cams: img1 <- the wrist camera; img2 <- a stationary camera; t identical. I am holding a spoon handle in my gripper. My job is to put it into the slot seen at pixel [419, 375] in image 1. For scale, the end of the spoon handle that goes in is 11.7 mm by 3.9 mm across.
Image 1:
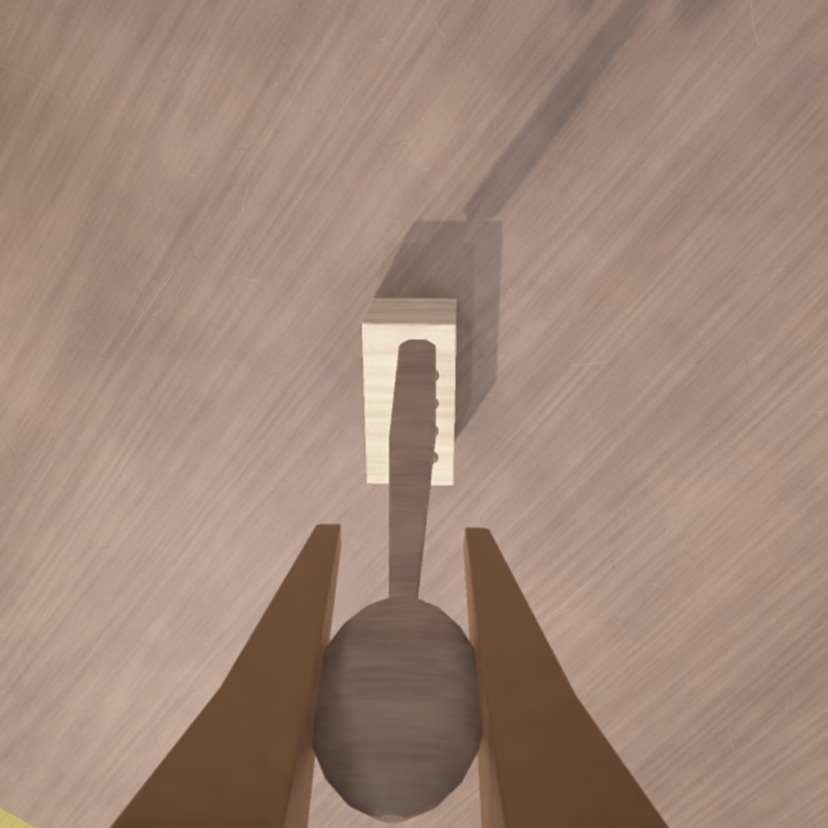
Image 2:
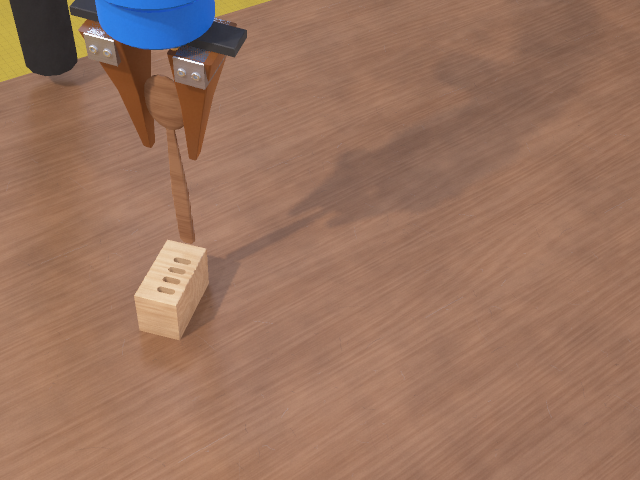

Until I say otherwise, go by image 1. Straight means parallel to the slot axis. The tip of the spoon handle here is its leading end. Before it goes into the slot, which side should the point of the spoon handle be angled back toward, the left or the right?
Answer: It should be angled back toward the right.
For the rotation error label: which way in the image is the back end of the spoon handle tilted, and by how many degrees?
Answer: Right, 3°
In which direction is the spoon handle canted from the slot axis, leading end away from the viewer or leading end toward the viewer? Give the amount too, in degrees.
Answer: toward, 9 deg
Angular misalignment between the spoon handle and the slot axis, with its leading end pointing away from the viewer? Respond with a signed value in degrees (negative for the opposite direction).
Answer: -9
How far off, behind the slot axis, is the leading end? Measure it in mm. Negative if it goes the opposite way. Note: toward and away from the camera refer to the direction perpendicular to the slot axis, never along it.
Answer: -13
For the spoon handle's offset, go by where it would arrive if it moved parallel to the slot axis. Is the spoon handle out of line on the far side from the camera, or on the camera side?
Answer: On the camera side, 13 mm.
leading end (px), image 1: x=417, y=342
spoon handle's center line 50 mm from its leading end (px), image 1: x=413, y=425
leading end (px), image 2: x=188, y=241
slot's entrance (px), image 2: x=182, y=261
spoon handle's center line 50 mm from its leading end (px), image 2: x=180, y=195
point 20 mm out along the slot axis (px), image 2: x=180, y=240
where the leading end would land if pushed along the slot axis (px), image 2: x=188, y=248
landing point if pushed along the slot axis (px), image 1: x=418, y=336
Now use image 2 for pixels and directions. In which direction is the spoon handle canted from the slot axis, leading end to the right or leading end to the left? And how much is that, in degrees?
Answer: right, 3 deg
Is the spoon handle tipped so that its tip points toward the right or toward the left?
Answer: Its tip points toward the right.
